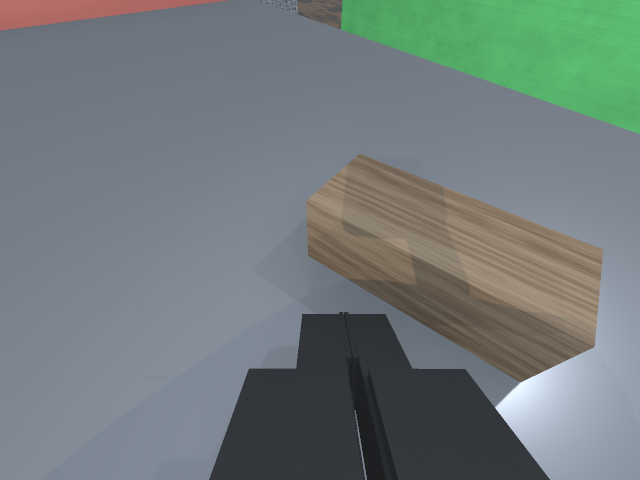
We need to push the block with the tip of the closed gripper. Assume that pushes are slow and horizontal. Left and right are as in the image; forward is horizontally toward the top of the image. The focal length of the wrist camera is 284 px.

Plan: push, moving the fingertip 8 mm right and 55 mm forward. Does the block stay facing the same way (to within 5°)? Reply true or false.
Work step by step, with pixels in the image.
The push goes from (342, 333) to (352, 227).
In the image, it goes mostly up.
The center of mass is at (429, 253). Projected to the push's height, it's at (424, 263).
The push's line passes left of the center of mass.
Pushing up, left of the center of mass, turns it clockwise.
Answer: false

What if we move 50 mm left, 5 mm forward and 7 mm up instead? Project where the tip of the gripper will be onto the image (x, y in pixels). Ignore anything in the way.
(208, 312)

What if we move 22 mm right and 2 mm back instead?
(402, 340)
